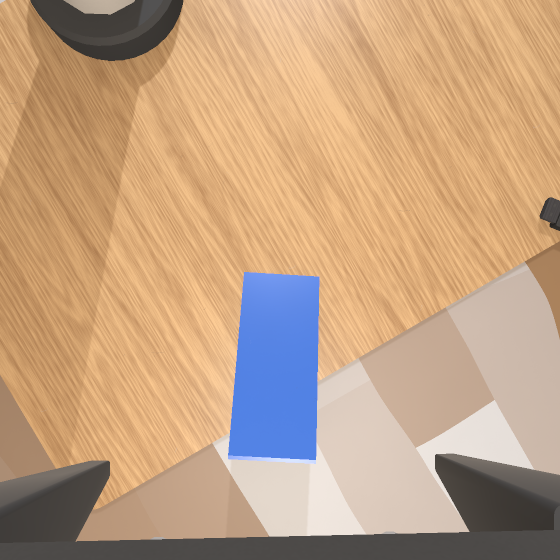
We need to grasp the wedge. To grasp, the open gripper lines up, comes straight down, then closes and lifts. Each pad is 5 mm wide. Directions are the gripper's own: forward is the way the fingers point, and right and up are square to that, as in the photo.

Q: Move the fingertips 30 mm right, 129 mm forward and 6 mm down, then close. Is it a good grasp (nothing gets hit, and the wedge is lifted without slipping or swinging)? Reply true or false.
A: false

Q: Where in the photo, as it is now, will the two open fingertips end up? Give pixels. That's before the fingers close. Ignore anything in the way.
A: (247, 374) and (399, 372)

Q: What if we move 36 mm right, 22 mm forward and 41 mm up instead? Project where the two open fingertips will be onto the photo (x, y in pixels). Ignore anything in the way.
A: (244, 311) and (514, 308)

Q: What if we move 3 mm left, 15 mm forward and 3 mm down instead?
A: (120, 455) and (407, 449)

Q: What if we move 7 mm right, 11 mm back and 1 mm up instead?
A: (122, 486) and (481, 478)

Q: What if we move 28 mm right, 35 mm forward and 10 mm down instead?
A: (227, 448) and (473, 443)

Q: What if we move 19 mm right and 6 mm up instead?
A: (178, 446) and (501, 440)
